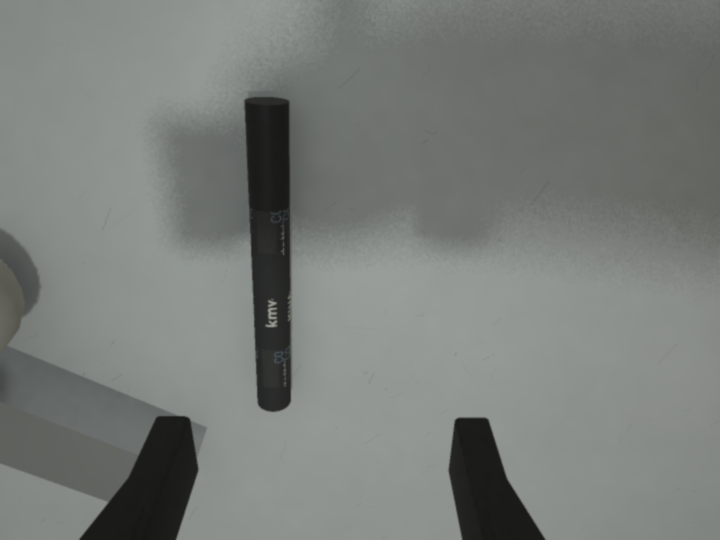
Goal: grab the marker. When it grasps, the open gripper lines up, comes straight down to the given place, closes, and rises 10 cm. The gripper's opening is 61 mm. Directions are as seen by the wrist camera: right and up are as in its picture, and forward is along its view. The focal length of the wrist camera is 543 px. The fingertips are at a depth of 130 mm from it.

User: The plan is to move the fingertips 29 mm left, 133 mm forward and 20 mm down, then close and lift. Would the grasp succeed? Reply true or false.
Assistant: true

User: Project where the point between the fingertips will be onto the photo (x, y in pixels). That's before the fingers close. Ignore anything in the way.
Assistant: [281, 398]

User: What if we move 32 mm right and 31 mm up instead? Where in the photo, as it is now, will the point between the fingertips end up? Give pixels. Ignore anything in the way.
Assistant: [457, 315]

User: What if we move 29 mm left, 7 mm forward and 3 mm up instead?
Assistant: [211, 425]
